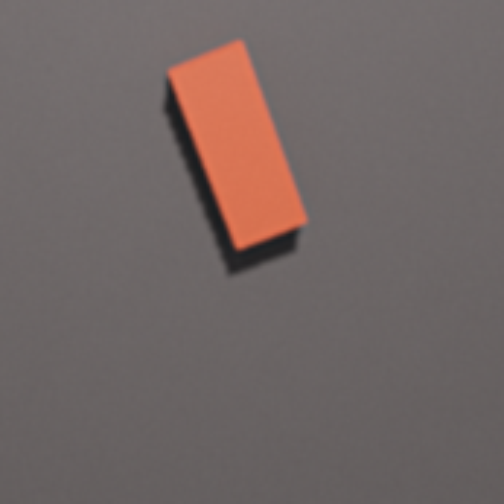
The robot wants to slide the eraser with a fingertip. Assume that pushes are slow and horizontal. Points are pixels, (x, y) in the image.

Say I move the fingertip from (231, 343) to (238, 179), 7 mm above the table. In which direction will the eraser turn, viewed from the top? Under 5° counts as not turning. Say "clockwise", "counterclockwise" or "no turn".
no turn
